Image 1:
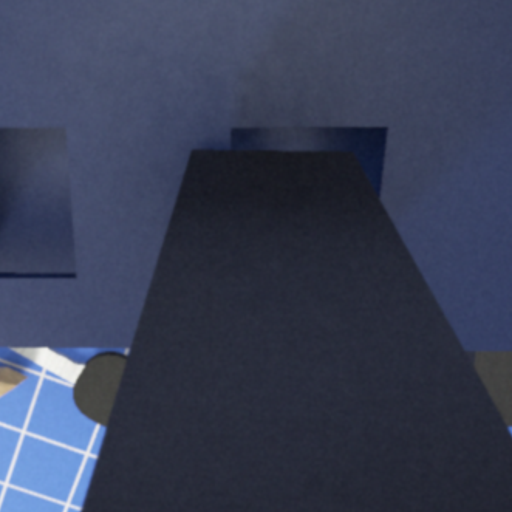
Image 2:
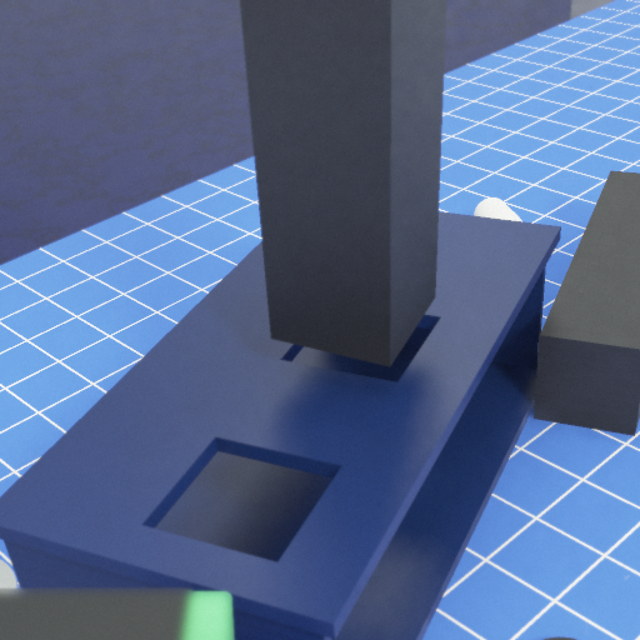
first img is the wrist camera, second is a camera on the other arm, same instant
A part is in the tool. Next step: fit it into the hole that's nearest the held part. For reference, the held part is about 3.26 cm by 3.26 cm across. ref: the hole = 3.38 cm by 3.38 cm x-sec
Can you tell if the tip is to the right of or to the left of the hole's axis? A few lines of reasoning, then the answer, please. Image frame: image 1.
Tip at (267, 229), hole at (303, 206)
Gap along the axis ≈ 12.0 mm
Pushed straight in, it lands at (263, 216)
Its miss has a component of 39.7 px to the left
Scale that way ≈ 4.42 px/mm
Offset = 39.7 / 4.42 = 9.0 mm
Final answer: Left

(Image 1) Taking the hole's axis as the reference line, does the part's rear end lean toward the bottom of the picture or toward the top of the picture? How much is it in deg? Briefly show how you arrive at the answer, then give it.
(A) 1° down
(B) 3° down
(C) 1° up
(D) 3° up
Tip at (267, 229)
50 mm back along its center line: (273, 323)
If it were straight, that would be at (289, 307)
The difference has a component of 16.2 px toward the bottom of the picture
At about 6.07 px/mm, that's 16.2 / 6.07 = 2.7 mm
Its rear end leans asin(2.7 / 50) = 3° that way, so its tip points toward the top of the picture
Final answer: B

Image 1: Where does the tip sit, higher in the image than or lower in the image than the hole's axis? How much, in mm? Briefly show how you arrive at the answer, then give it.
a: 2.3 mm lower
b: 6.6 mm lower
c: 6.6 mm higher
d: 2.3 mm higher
Tip at (267, 229), hole at (303, 206)
Gap along the axis ≈ 12.0 mm
Pushed straight in, it lands at (263, 216)
Its miss has a component of 10.4 px toward the bottom of the picture
Scale that way ≈ 4.48 px/mm
Offset = 10.4 / 4.48 = 2.3 mm
Final answer: a

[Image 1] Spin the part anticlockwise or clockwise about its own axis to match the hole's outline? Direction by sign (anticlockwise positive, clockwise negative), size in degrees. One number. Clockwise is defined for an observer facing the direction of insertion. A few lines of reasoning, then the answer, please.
Across its tip, its midline runs from (191, 228) to (344, 231)
Matched to the hole, that would run from (191, 228) to (344, 230)
So it's rolled about 0°
Final answer: 0

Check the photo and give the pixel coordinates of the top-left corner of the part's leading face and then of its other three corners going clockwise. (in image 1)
(191, 149), (352, 151), (336, 303), (190, 299)

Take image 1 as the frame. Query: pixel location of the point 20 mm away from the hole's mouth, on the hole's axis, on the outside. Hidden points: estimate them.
(314, 228)

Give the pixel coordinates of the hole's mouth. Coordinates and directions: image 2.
(362, 338)

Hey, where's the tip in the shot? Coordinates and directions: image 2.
(354, 317)

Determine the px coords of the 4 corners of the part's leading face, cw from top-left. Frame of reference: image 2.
(323, 274), (435, 297), (390, 366), (270, 338)

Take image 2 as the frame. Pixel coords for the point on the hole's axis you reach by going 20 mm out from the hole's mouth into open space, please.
(358, 273)

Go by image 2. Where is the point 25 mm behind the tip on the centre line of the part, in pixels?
(352, 232)

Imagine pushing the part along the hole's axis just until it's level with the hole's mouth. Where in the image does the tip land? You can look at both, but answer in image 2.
(357, 356)

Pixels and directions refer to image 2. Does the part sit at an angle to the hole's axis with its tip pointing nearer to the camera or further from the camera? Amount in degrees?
4° further

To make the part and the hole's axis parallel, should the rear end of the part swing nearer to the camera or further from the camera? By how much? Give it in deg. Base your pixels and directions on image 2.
4° further
